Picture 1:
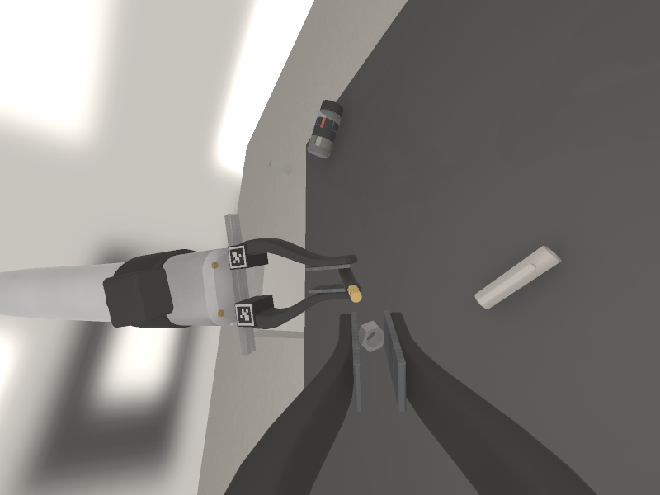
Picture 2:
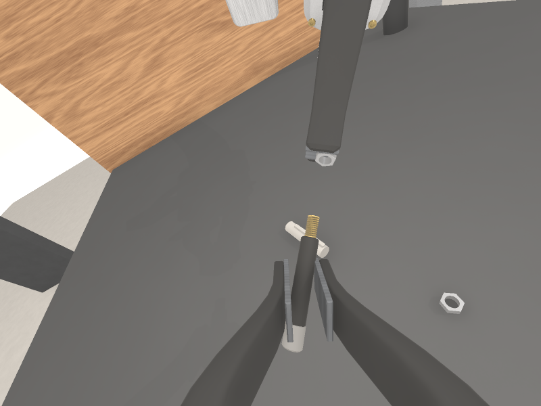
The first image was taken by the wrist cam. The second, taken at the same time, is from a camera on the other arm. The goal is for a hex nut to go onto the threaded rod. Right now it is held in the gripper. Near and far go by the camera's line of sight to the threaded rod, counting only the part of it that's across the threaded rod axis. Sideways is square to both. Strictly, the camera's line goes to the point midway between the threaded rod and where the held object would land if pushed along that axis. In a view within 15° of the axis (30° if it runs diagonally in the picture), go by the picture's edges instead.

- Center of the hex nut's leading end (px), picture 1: (368, 332)
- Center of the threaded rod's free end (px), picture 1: (356, 297)
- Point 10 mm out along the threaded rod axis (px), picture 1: (360, 306)
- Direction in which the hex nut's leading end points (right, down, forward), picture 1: [-0.33, -0.22, 0.92]
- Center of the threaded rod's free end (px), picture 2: (313, 216)
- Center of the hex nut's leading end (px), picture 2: (325, 160)
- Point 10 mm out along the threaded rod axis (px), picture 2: (316, 197)
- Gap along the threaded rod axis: 30.5 mm
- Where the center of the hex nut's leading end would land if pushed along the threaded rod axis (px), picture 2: (315, 216)
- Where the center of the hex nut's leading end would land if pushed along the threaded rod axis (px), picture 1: (354, 299)
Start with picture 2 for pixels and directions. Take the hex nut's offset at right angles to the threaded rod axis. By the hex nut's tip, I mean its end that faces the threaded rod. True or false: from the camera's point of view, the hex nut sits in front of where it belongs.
True
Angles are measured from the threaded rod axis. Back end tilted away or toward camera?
away
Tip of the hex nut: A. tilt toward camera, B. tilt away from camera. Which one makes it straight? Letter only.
B
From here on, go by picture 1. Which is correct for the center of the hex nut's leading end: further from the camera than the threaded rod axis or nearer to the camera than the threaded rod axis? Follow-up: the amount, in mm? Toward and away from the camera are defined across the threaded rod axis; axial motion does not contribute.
0.7 mm further
